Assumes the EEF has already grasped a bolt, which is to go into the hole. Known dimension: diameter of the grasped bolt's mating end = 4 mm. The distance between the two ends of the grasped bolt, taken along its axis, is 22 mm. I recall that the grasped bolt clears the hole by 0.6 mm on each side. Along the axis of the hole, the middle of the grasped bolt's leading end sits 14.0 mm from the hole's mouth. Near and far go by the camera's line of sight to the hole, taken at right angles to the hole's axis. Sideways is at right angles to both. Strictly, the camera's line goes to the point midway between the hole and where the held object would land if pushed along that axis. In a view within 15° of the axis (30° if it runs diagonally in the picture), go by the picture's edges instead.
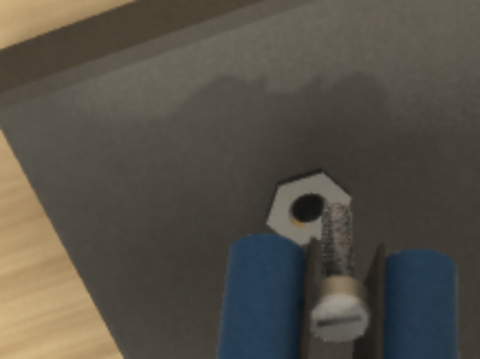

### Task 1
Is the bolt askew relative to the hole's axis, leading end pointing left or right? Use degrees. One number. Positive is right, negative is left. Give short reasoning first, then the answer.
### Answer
Leading end at (336, 213)
20 mm back along its center line: (338, 311)
If it were straight, that would be at (370, 307)
The difference has a component of 32.1 px left
At about 8.68 px/mm, that's 32.1 / 8.68 = 3.7 mm
Its back end leans asin(3.7 / 20) = 11° that way, so its leading end points right
So: 11
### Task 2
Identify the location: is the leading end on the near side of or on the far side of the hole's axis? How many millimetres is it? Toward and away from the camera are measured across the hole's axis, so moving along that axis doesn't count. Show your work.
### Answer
Leading end at (336, 213), hole at (308, 211)
Gap along the axis ≈ 14.0 mm
Pushed straight in, it lands at (317, 161)
Its miss has a component of 43.3 px to the near side
Scale that way ≈ 5.52 px/mm
Offset = 43.3 / 5.52 = 7.8 mm
So: 7.8 mm to the near side
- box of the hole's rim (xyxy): [292, 196, 325, 225]
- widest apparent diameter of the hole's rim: 34 px
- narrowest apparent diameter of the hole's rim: 27 px
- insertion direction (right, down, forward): [-0.07, -0.69, 0.72]
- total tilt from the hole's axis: 11°
